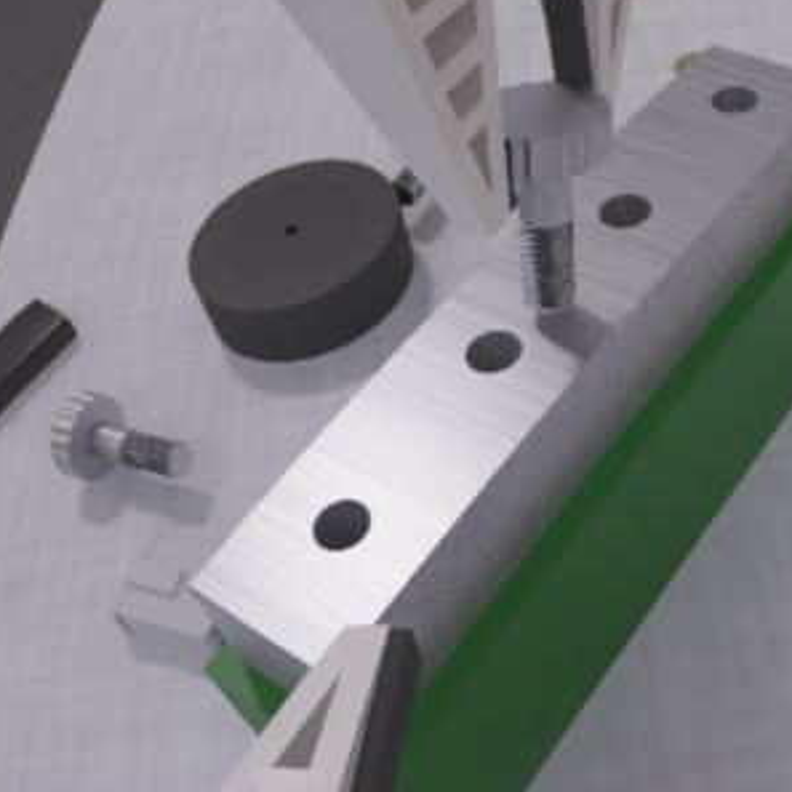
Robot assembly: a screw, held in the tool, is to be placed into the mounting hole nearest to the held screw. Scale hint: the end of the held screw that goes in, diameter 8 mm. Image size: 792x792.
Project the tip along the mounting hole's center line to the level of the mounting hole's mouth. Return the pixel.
[552, 311]

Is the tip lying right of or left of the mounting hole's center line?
Right

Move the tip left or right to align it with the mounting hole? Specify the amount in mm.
Left, 9.8 mm

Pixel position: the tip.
[549, 299]

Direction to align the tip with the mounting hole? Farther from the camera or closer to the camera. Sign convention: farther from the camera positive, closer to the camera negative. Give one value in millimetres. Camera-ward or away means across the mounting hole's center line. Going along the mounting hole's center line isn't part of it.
-5.2

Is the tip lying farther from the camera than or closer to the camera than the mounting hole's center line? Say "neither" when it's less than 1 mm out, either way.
Farther

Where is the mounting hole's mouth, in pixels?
[493, 351]

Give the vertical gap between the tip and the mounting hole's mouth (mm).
2.5 mm

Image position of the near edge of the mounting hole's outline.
[497, 372]

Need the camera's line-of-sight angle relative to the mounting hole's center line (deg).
44.9 deg

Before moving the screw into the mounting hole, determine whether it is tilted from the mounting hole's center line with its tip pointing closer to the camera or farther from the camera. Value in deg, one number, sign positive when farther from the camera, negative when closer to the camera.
-9.0

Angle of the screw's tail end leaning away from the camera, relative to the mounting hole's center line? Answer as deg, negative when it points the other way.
9.0

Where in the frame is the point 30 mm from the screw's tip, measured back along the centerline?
[541, 115]

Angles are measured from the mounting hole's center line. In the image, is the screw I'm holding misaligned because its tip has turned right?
No

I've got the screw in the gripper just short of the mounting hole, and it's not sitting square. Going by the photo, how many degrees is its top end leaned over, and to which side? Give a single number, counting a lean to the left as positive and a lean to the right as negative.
-7.6°
